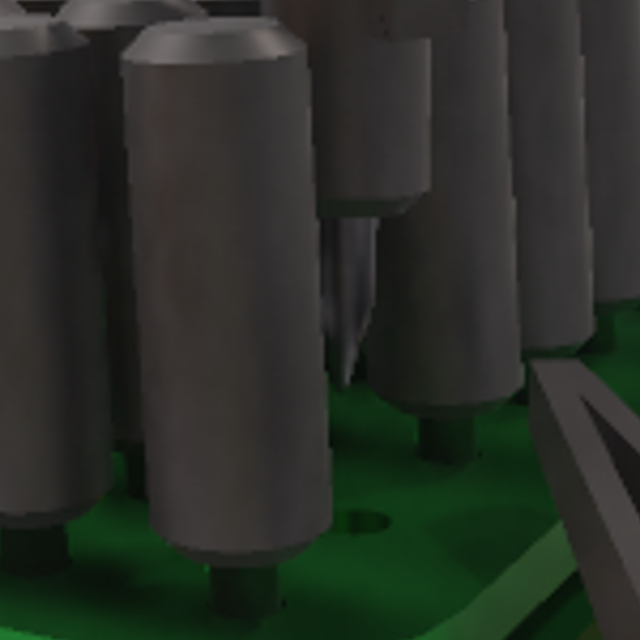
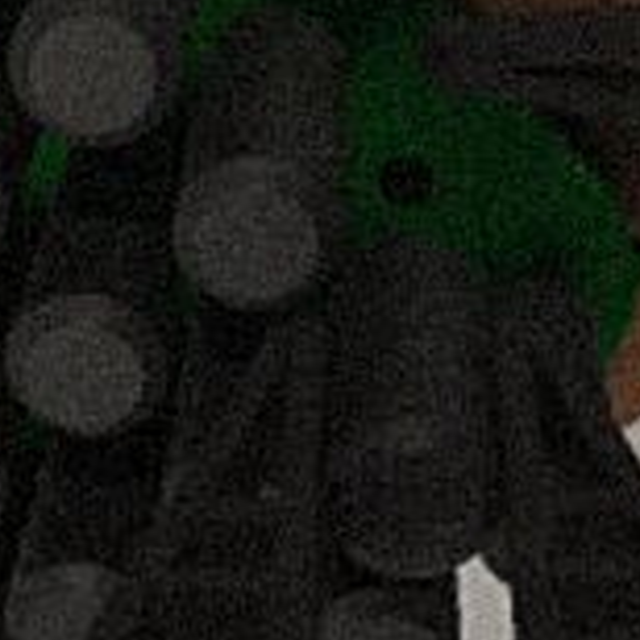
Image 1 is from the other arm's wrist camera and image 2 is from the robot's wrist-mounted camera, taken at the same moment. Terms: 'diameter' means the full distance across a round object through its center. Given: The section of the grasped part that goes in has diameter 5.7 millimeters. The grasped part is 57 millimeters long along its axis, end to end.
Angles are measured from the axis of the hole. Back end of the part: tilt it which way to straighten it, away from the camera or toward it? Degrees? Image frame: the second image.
Away from the camera, 4°
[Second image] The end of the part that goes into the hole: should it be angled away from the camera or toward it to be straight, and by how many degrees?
Toward the camera, 4°
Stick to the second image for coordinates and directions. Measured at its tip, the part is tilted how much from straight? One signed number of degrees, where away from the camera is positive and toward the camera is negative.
+4°
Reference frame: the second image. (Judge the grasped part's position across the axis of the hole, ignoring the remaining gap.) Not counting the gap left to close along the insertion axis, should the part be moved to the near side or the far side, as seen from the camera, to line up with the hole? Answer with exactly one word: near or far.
near
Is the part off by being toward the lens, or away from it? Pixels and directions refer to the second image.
Away from the lens, 0.7 mm.
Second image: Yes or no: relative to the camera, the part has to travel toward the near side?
Yes
